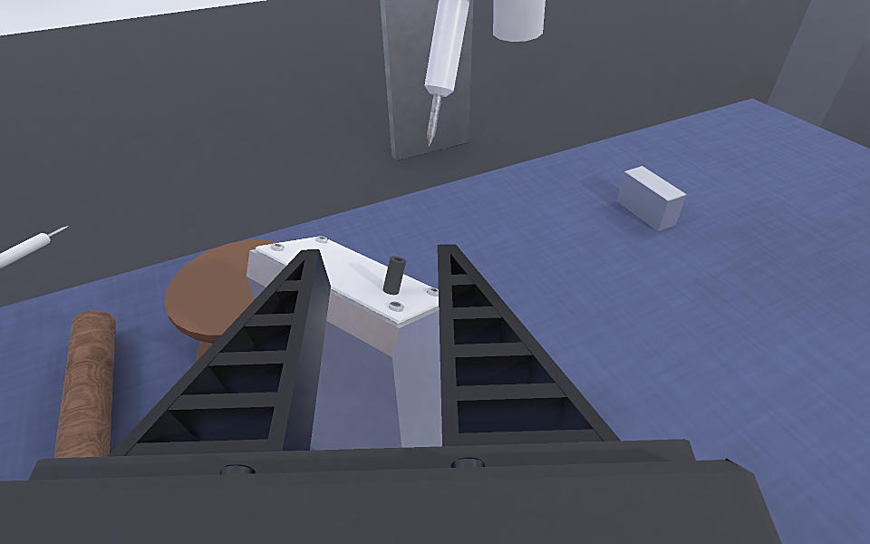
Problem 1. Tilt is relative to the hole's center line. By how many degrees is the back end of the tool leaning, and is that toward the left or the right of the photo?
3°, toward the left.
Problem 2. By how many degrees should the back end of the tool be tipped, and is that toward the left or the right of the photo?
3°, toward the right.
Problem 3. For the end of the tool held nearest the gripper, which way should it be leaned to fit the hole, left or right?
right
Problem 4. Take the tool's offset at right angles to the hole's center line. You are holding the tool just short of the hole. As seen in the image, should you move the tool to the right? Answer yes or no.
No
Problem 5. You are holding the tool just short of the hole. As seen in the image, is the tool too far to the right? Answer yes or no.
Yes
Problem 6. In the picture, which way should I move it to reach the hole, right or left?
left
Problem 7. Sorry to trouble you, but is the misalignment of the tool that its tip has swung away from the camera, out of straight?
No
